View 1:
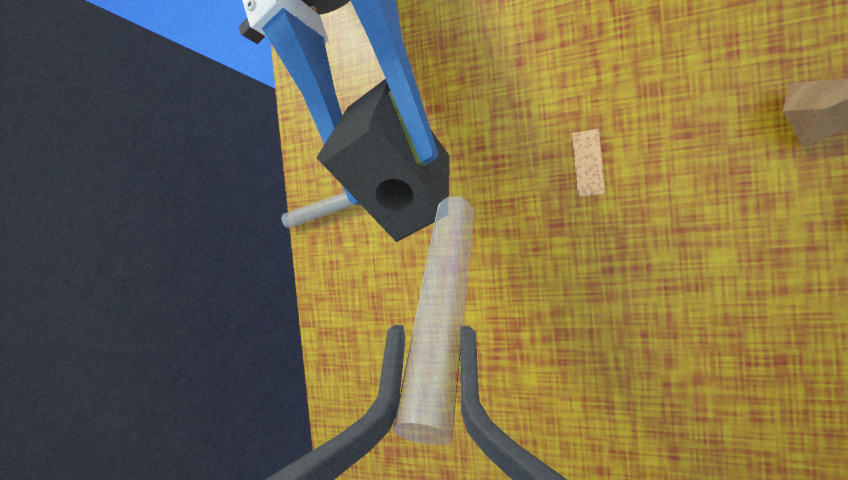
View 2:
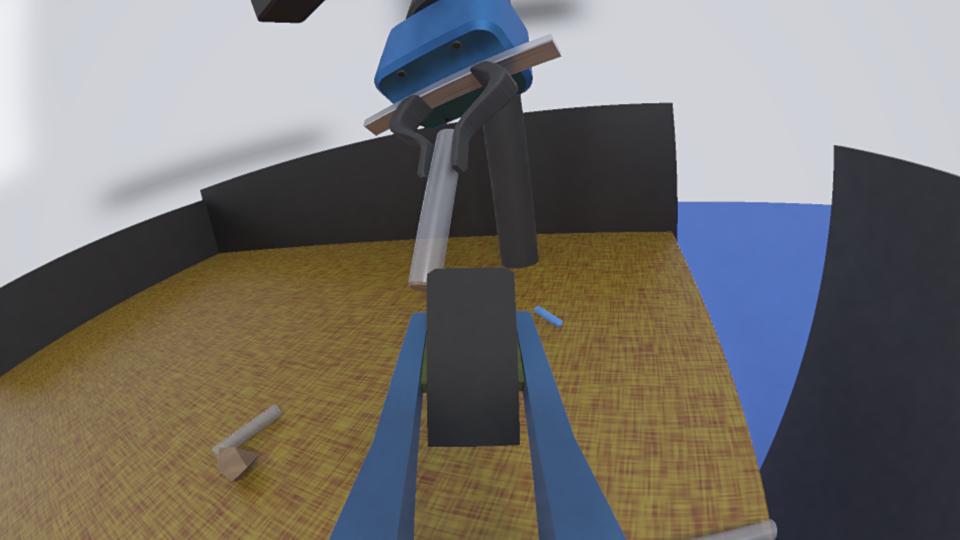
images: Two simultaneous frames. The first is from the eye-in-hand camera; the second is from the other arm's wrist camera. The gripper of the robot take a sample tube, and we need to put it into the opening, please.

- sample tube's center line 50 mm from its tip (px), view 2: (442, 179)
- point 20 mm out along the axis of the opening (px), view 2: (464, 234)
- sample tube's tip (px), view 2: (423, 288)

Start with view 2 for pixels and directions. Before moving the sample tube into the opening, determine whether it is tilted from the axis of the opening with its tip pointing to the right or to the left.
left

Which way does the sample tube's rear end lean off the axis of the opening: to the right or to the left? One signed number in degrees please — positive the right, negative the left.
8
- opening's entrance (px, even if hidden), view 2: (465, 287)
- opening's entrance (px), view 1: (394, 195)

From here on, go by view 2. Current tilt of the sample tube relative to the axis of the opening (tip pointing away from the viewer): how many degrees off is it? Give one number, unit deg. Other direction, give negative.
-1

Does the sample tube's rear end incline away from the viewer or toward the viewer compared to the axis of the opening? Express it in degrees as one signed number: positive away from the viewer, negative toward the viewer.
1
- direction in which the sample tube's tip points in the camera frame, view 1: [0.15, -0.69, 0.70]
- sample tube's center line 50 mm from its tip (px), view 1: (437, 336)
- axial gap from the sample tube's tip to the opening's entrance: 3 mm
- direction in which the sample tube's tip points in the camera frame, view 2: [-0.12, 0.95, -0.30]
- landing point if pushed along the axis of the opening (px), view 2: (423, 297)

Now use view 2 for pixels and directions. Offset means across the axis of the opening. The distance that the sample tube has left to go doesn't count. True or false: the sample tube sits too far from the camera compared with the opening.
True
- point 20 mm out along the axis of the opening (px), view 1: (386, 230)
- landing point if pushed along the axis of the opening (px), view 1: (455, 203)
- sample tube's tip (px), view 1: (455, 209)

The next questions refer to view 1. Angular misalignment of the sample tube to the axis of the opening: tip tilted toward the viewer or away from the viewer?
toward

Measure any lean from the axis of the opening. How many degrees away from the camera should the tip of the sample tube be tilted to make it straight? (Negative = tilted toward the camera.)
7°
